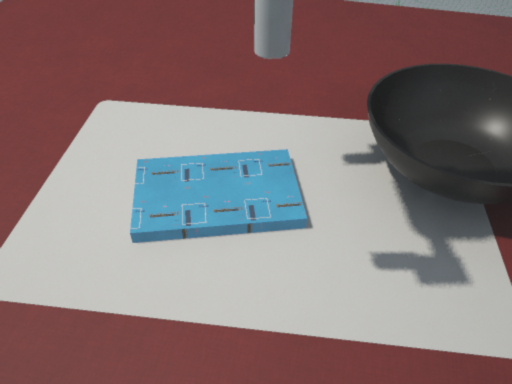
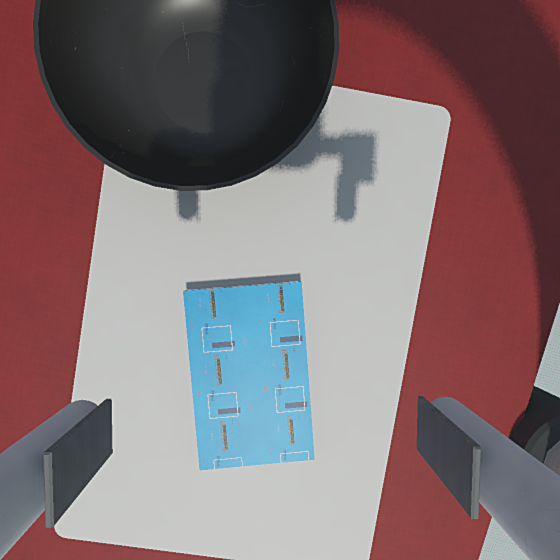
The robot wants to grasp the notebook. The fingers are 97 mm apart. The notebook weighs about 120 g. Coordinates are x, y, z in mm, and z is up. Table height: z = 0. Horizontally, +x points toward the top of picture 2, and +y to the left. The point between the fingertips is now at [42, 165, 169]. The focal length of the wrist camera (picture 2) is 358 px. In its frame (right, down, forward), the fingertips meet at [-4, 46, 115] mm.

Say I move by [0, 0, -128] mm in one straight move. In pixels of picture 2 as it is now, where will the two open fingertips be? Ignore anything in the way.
[194, 337] and [338, 337]

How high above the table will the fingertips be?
41 mm

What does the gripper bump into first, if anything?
Nothing
